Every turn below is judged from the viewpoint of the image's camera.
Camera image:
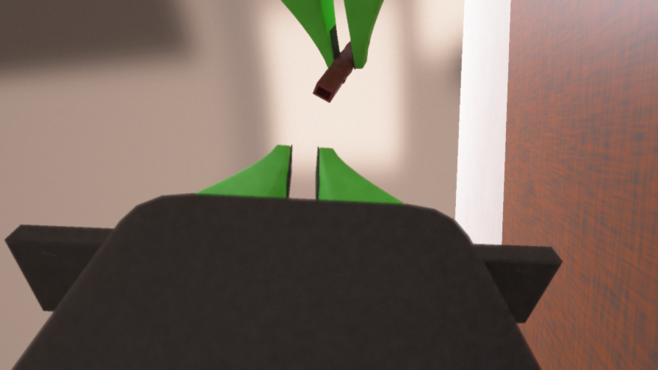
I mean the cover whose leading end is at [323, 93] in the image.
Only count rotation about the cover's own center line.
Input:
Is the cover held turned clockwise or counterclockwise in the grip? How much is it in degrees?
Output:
clockwise, 32°
